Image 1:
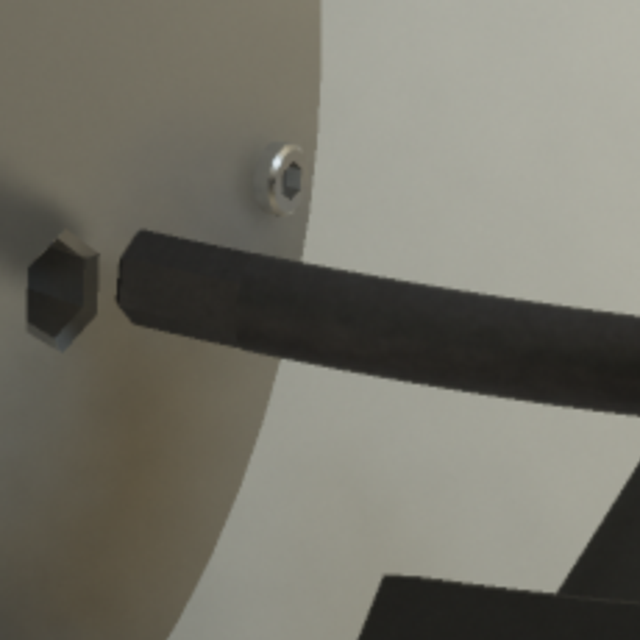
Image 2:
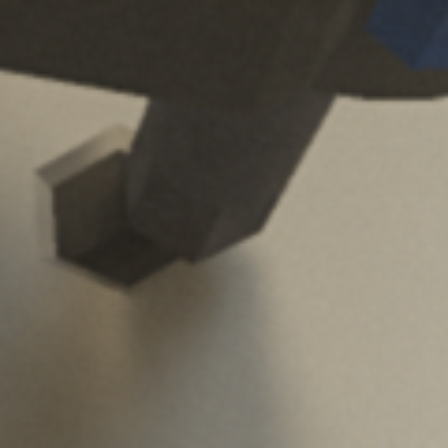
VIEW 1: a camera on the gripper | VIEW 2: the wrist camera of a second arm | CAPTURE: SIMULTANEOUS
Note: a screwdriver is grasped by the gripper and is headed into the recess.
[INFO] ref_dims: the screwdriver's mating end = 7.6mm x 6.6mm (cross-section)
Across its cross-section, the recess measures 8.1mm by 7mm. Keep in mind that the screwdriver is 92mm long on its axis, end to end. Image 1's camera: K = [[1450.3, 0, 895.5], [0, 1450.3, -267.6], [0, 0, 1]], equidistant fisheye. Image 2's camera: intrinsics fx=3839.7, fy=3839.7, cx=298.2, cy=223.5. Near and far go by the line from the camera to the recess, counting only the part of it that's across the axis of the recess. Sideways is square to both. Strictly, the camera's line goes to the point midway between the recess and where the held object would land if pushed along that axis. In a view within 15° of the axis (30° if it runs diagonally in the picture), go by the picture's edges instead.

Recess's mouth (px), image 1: (63, 291)
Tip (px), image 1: (131, 275)
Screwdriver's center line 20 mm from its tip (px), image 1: (378, 326)
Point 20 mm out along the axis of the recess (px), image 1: (276, 359)
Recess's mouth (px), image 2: (123, 209)
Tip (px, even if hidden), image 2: (193, 193)
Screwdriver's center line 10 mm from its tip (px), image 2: (225, 128)
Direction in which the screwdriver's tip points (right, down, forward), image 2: [-0.17, 0.29, 0.94]
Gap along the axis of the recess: 4.2 mm
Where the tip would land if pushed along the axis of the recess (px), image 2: (193, 237)
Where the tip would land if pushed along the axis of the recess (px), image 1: (90, 262)
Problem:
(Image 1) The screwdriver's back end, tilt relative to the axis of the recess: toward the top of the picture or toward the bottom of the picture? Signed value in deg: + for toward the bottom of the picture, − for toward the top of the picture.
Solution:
-4
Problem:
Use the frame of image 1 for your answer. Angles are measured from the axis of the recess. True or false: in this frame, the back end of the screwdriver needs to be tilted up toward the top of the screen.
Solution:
False
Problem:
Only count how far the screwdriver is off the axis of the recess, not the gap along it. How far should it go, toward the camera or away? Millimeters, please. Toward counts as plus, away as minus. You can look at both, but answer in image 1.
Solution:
+2.4 mm
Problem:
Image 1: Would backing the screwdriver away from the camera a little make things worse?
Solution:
Yes
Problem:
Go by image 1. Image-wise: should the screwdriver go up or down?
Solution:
Down
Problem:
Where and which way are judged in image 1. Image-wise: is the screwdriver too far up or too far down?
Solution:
Too far up
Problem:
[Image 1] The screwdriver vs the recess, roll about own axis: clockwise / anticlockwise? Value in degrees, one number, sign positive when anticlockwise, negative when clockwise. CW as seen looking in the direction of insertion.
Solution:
-5
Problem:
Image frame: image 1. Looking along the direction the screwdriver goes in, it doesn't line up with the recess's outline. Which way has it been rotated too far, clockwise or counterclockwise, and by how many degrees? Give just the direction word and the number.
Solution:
clockwise 5
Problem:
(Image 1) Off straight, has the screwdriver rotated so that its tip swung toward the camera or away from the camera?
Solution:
Toward the camera
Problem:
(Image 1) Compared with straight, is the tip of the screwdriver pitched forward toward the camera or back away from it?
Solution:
The tip is pitched forward toward the camera.
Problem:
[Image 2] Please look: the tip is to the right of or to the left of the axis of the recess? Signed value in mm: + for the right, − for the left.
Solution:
3.4
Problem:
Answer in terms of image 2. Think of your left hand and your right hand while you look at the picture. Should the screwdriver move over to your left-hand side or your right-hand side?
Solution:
It should move over to the left-hand side.
